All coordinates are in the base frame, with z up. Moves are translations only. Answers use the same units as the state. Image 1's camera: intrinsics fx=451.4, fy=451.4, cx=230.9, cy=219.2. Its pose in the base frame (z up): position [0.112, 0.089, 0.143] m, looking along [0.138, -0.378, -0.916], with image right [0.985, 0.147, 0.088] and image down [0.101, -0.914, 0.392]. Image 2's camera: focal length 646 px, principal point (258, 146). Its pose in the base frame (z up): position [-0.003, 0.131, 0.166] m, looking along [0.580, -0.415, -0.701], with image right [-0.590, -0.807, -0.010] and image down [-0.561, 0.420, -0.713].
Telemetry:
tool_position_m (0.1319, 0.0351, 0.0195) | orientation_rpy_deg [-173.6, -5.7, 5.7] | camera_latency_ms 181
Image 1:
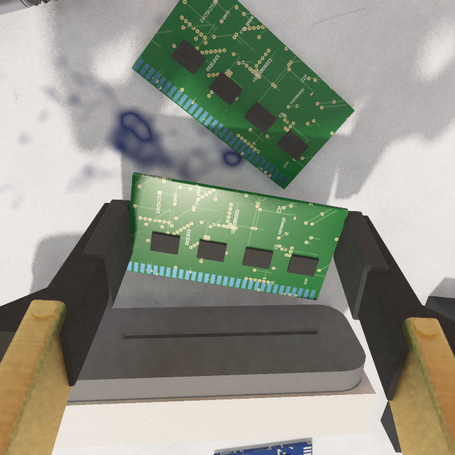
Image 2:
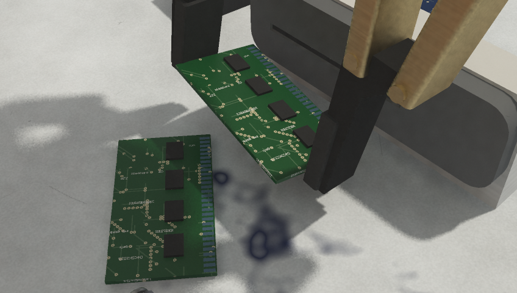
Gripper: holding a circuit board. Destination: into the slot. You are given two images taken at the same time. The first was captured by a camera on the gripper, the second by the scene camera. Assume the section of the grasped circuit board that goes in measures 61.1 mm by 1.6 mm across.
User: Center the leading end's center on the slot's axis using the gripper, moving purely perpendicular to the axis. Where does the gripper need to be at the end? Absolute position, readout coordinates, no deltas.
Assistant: (0.1320, 0.0351, 0.0256)
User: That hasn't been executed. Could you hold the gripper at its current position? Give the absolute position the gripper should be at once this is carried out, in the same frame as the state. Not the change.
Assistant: (0.1319, 0.0351, 0.0195)
